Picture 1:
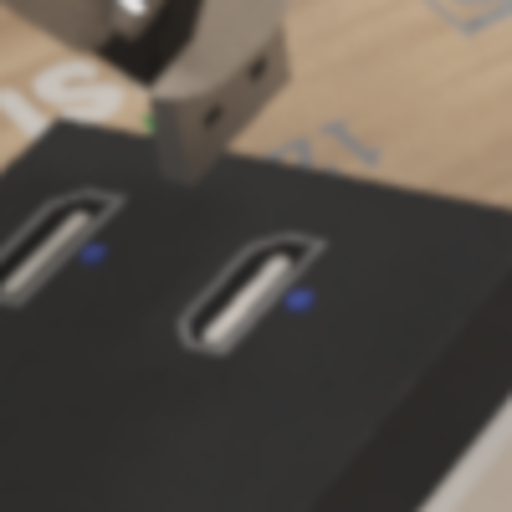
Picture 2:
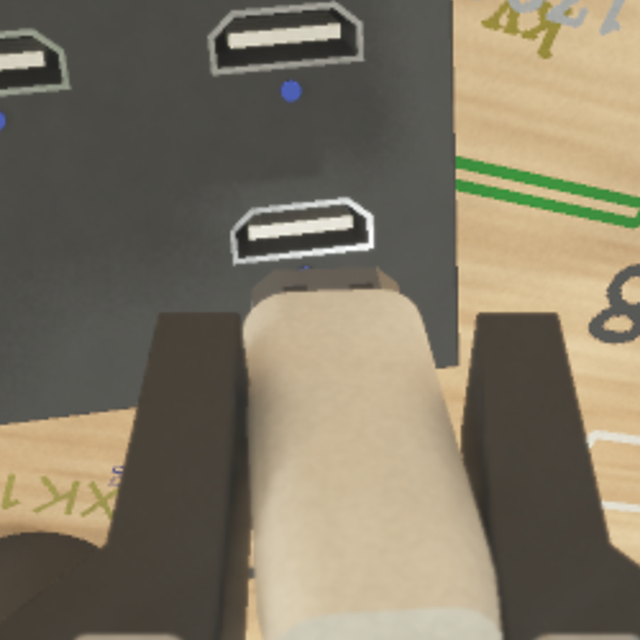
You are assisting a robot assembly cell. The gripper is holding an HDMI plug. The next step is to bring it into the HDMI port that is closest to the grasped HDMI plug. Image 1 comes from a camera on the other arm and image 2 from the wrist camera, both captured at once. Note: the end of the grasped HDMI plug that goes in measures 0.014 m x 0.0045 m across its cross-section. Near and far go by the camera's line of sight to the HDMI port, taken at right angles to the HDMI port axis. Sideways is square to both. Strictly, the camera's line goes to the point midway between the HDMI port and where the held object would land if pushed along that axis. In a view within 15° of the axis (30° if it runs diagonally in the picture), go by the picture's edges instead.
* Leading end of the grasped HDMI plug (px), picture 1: (218, 126)
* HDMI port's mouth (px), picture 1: (245, 290)
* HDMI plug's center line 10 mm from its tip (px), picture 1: (202, 25)
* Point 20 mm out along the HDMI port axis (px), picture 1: (199, 77)
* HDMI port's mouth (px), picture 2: (302, 229)
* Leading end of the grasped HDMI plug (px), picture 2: (324, 288)
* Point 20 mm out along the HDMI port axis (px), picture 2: (331, 297)
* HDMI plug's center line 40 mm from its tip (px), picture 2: (369, 555)
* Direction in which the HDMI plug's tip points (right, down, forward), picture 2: [-0.10, -0.58, 0.81]
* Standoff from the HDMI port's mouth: 16 mm
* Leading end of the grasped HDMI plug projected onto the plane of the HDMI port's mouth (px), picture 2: (302, 237)
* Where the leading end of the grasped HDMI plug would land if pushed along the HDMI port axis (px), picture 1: (253, 292)
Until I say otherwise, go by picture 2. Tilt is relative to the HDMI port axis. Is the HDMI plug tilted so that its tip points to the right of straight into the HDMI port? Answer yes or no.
yes
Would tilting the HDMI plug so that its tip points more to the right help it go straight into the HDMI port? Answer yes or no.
no
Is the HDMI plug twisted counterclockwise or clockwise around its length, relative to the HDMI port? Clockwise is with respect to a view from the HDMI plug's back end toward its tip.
Clockwise
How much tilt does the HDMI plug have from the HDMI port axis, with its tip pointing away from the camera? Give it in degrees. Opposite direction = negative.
-5
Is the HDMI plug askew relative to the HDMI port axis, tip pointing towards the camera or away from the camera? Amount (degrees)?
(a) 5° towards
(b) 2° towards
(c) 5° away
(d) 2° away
a
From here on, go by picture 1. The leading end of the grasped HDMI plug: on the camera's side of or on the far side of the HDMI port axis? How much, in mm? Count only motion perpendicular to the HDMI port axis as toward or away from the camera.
0 mm
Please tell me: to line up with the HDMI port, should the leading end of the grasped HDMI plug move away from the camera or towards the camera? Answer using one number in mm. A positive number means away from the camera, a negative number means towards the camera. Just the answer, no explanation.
0
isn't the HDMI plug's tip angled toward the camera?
no
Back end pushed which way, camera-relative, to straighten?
Away from the camera.
